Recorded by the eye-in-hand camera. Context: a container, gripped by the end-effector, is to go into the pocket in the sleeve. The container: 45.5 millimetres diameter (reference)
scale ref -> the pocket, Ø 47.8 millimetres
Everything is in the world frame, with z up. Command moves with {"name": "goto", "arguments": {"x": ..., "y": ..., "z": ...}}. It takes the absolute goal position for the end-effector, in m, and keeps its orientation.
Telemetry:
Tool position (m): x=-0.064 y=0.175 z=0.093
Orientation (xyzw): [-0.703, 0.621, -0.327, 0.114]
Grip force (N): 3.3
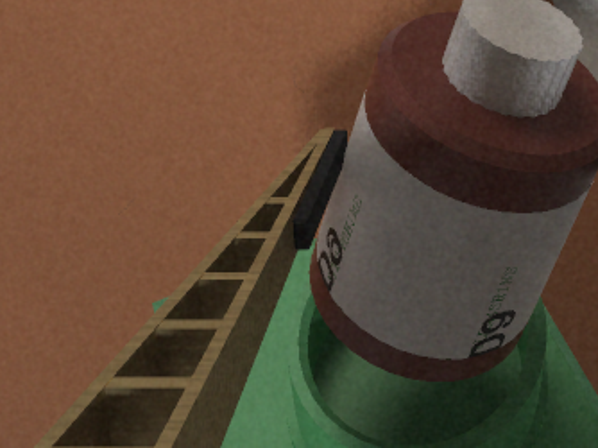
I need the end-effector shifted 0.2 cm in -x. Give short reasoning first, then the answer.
Now at x=-0.064 y=0.175 z=0.093
Move by x=-0.002 y=0.000 z=0.000
x: -0.064 - 0.002 = -0.066
y: 0.175 + 0.000 = 0.175
z: 0.093 + 0.000 = 0.093
Answer: {"name": "goto", "arguments": {"x": -0.066, "y": 0.175, "z": 0.093}}
